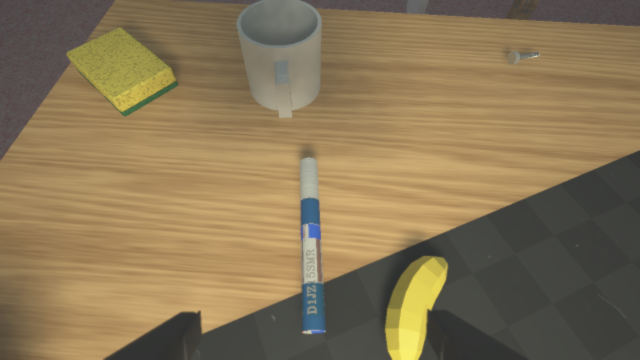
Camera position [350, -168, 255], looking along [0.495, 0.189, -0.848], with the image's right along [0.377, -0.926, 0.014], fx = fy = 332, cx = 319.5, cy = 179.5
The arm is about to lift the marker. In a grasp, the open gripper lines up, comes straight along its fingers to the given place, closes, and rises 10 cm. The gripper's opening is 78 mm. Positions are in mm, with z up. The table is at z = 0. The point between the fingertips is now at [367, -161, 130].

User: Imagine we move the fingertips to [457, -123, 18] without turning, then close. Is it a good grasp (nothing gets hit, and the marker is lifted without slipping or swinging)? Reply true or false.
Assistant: false

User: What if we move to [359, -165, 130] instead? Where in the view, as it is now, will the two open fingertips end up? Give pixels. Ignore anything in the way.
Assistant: [199, 353] and [433, 351]

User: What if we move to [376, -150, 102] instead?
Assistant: [209, 305] and [388, 304]
